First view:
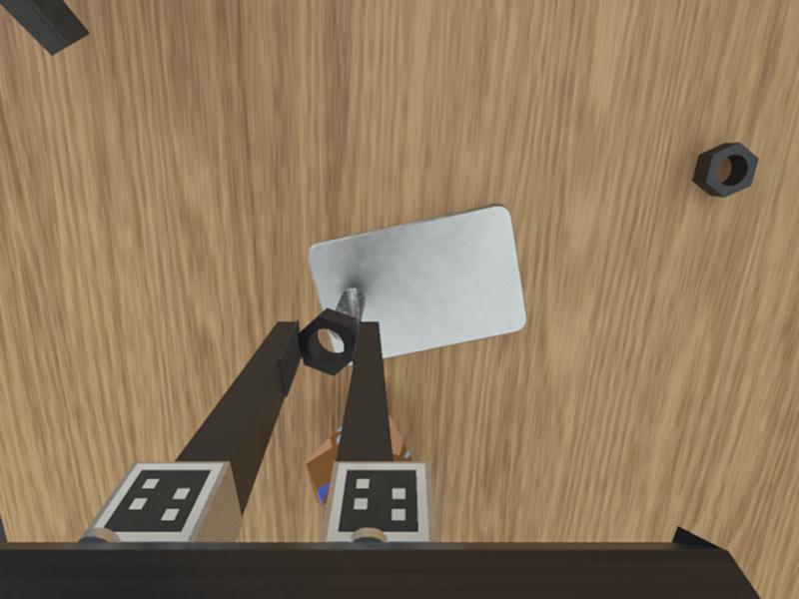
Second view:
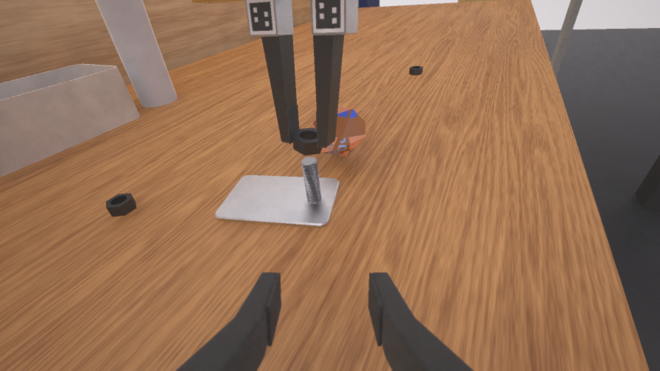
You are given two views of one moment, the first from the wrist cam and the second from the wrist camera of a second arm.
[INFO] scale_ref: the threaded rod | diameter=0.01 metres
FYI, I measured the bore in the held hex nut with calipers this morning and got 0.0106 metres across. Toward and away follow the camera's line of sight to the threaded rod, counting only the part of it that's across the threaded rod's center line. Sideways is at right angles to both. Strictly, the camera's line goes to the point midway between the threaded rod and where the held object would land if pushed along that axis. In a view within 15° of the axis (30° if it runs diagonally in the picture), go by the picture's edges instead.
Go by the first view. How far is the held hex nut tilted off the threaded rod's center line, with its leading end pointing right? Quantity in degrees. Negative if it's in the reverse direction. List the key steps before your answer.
Leading end at (334, 336)
10 mm back along its center line: (324, 348)
If it were straight, that would be at (329, 349)
The difference has a component of 5.8 px left
At about 3.59 px/mm, that's 5.8 / 3.59 = 1.6 mm
Its tail end leans asin(1.6 / 10) = 9° that way, so its leading end points right
So: 9
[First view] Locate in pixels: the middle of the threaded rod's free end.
(343, 327)
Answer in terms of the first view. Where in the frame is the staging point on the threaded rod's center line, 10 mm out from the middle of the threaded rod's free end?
(339, 339)
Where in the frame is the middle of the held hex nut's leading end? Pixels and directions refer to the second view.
(308, 147)
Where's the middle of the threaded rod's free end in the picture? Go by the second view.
(308, 160)
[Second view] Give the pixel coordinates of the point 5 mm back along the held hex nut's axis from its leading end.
(308, 140)
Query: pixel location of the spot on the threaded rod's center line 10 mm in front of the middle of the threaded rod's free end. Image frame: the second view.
(306, 146)
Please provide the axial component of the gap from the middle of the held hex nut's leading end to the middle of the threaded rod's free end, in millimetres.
9.5
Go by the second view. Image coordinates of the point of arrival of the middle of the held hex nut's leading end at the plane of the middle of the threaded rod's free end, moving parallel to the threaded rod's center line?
(310, 161)
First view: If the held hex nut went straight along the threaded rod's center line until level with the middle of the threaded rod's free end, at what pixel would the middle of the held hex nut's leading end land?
(339, 325)
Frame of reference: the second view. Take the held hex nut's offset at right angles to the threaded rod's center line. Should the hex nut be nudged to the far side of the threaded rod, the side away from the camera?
Yes
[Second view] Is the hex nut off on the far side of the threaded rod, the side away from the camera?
No
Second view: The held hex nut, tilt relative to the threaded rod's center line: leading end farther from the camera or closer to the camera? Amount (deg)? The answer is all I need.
6 degrees farther
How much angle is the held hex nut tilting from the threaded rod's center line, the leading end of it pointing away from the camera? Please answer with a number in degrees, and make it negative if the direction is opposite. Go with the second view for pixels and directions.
6
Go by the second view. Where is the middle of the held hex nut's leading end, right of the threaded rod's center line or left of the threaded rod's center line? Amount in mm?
0.8 mm right
